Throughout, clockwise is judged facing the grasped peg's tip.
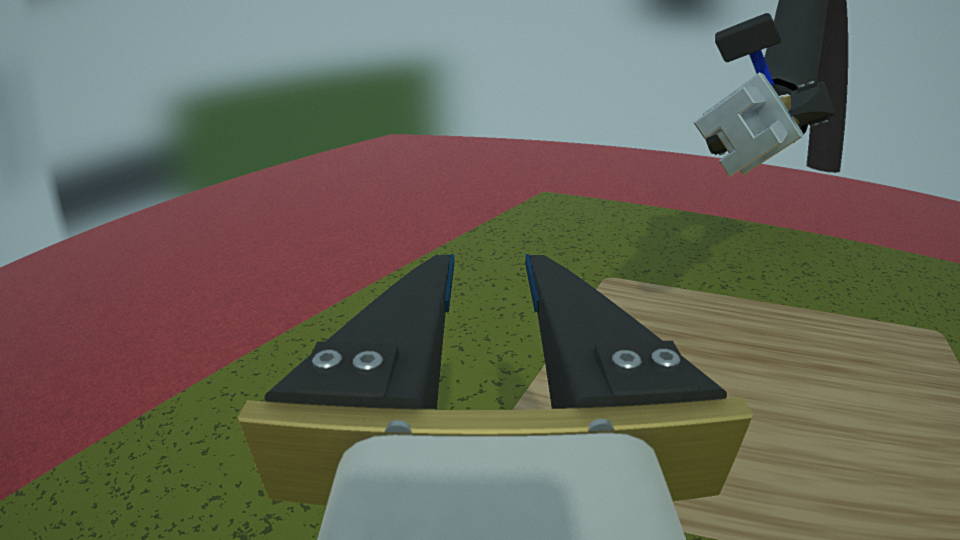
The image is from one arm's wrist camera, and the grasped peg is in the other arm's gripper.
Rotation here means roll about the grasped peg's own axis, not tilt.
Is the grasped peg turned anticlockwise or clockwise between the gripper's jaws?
Anticlockwise
